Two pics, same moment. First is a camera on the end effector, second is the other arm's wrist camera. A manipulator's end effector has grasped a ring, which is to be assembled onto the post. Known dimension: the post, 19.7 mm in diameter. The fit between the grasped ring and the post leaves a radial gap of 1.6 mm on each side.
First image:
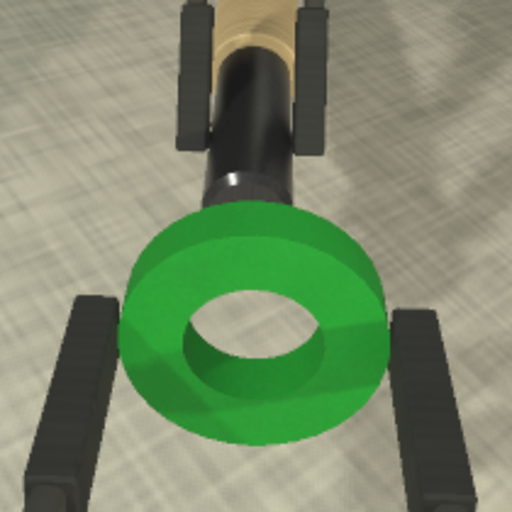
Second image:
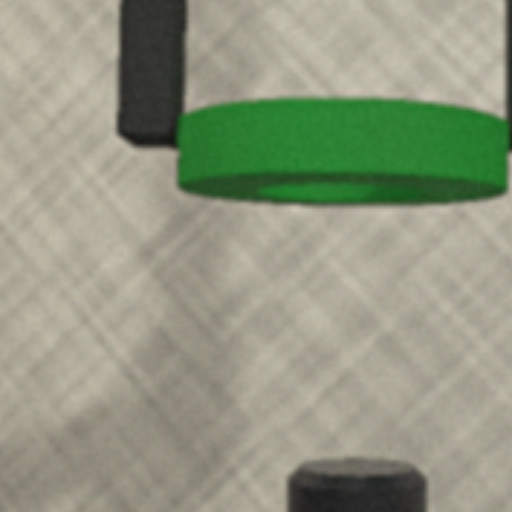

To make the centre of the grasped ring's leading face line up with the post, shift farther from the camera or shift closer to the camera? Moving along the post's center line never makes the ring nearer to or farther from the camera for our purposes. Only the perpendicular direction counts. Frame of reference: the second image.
farther

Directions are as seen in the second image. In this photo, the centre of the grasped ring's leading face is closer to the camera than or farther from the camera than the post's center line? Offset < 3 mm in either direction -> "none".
closer

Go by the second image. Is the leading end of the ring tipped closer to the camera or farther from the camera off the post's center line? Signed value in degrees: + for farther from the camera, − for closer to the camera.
0.0

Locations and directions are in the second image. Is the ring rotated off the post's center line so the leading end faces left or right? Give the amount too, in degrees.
0.0°
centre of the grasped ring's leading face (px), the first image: [254, 307]
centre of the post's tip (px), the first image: [247, 215]
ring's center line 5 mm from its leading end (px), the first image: [254, 328]
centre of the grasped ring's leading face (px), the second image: [343, 193]
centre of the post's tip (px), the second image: [357, 465]
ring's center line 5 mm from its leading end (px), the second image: [344, 155]
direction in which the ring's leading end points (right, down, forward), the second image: [-0.01, 1.00, -0.07]
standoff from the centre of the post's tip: 37 mm
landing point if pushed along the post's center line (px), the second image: [340, 476]
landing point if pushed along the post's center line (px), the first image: [259, 178]

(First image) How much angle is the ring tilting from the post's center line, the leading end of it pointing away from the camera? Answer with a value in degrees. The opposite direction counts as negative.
0.0
